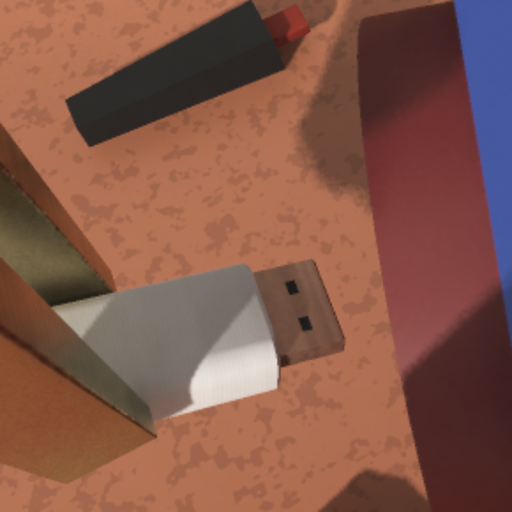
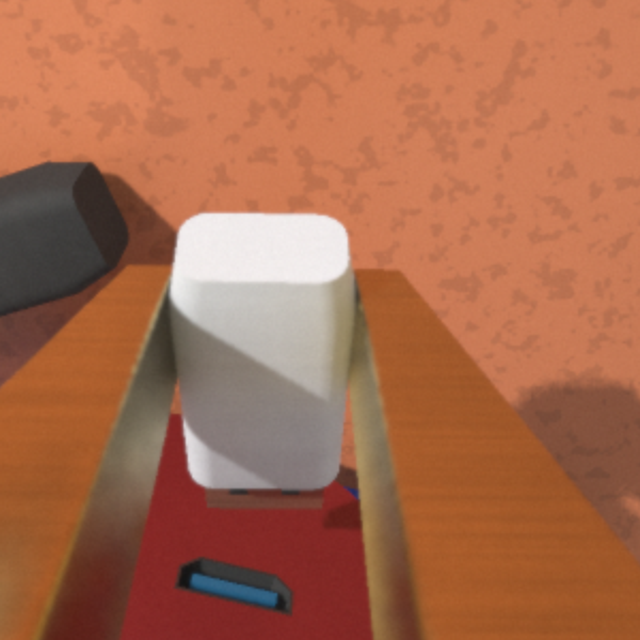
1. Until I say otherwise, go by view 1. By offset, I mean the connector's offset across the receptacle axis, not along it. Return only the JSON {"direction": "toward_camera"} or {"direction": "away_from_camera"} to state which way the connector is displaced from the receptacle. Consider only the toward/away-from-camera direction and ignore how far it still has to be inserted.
{"direction": "away_from_camera"}
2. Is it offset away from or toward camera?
Away
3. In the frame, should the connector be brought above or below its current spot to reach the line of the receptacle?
Above
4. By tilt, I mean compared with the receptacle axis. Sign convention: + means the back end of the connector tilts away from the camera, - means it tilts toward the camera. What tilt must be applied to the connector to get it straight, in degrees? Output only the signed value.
+21
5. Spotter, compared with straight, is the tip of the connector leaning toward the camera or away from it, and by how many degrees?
Away from the camera, 21°
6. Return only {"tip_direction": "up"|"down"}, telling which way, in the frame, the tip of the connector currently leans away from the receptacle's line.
{"tip_direction": "up"}
